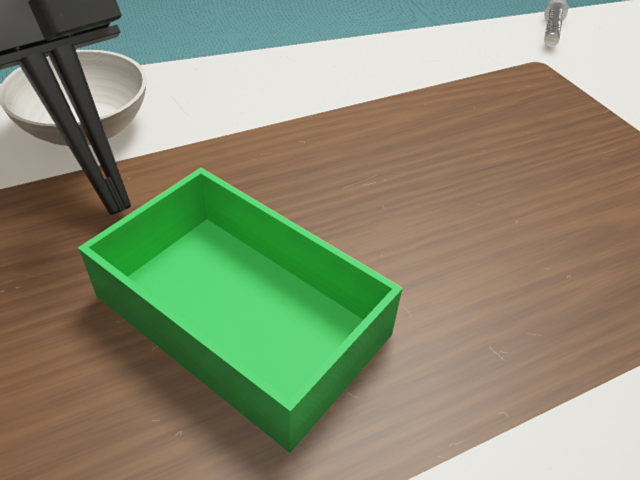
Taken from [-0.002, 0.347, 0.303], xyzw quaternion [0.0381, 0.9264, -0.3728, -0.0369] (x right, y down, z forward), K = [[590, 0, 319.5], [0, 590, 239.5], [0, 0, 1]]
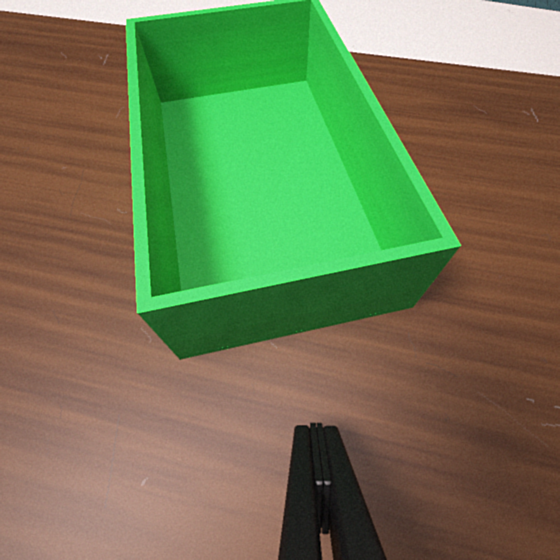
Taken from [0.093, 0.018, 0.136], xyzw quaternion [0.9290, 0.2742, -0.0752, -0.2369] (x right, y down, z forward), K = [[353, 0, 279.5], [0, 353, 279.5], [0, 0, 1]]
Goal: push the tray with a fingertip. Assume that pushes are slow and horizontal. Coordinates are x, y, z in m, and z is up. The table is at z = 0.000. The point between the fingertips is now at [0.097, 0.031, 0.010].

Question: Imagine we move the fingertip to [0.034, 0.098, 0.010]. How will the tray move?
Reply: It slides along with almost no turn.
